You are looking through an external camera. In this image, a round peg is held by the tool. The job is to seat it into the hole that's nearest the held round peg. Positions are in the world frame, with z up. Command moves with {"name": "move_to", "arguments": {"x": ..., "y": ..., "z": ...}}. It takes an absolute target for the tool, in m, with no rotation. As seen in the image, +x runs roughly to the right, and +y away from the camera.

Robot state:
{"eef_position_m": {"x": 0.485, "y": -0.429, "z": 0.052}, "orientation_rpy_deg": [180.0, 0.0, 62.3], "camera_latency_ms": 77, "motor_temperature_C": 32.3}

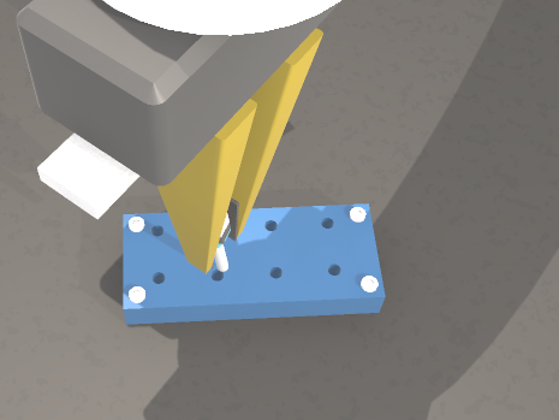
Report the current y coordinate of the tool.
-0.429 m
